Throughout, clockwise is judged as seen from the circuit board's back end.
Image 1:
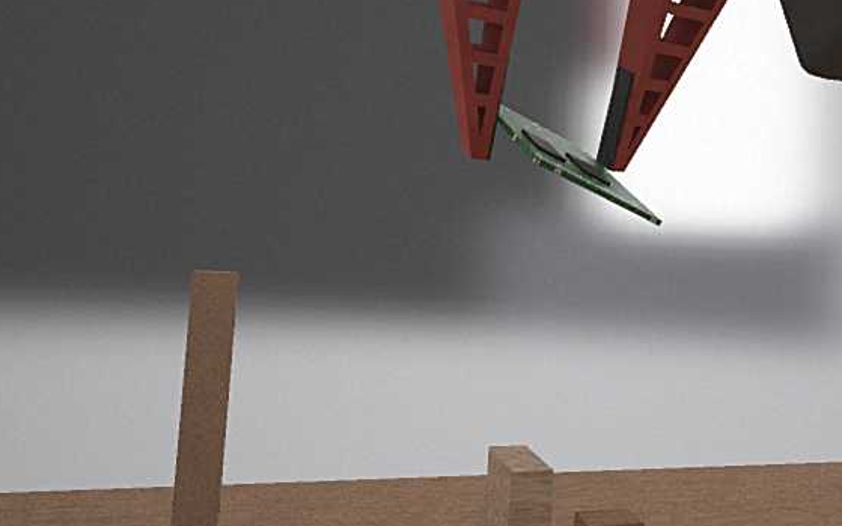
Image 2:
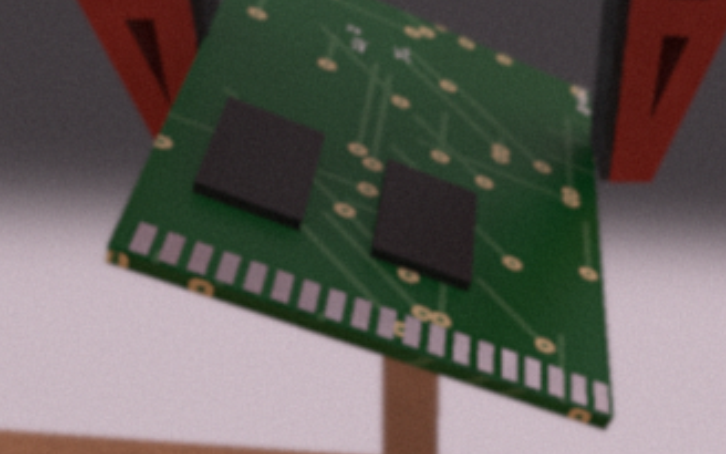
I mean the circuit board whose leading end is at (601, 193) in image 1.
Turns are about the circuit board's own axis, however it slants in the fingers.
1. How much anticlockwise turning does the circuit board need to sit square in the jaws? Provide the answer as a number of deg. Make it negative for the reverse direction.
-19
